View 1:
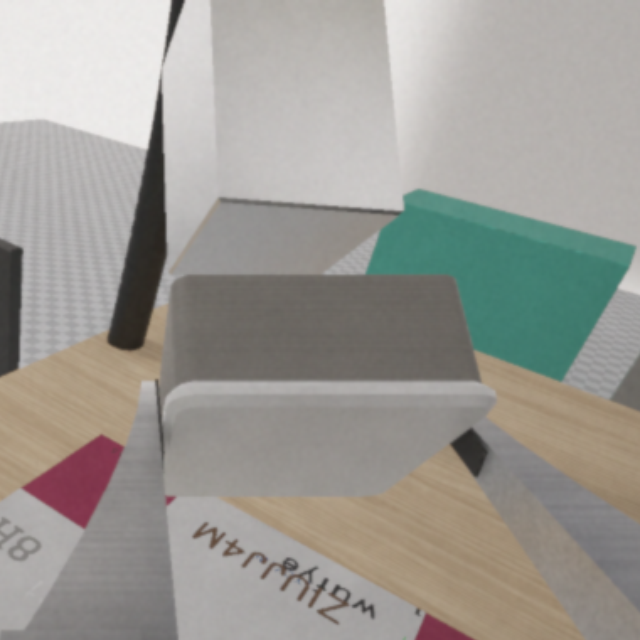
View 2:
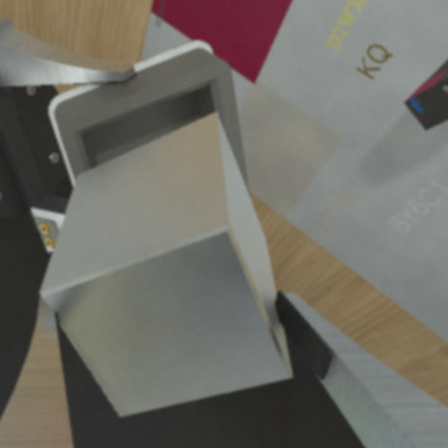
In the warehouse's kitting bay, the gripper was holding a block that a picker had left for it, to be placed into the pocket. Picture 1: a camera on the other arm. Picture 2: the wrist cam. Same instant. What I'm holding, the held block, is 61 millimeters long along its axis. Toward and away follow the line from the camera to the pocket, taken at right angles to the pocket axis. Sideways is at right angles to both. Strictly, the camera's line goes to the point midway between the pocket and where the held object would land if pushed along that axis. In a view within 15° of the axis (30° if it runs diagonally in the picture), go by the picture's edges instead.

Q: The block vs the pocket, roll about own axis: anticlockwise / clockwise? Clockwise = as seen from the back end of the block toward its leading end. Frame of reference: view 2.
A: anticlockwise

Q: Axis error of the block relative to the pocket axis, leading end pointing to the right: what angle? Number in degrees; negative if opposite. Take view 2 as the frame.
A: 14

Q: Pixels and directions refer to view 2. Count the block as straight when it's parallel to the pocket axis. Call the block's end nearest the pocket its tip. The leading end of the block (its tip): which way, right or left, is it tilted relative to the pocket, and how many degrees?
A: Right, 14°

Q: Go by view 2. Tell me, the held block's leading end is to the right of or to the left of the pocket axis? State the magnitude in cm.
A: 0.22 cm left

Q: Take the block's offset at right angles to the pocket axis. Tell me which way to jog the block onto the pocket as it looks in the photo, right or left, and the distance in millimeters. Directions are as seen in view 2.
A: Right, 2.2 millimeters

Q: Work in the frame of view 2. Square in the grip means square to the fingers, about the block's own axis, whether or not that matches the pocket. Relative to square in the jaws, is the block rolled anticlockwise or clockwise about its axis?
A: anticlockwise
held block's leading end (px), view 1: [273, 248]
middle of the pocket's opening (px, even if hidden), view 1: [283, 347]
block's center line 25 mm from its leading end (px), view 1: [267, 150]
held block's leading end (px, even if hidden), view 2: [171, 205]
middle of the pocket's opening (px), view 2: [160, 172]
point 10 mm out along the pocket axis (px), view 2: [167, 184]
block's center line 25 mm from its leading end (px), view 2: [169, 250]
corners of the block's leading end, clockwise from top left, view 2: [81, 175], [214, 114], [261, 235], [136, 278]
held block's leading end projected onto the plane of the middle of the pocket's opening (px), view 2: [152, 173]
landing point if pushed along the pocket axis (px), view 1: [284, 341]

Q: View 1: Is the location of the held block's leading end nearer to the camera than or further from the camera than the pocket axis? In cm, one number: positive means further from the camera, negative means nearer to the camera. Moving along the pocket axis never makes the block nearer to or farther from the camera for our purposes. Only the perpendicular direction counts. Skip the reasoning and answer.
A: -0.24

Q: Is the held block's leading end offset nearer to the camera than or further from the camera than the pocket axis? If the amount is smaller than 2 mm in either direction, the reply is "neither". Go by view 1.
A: nearer
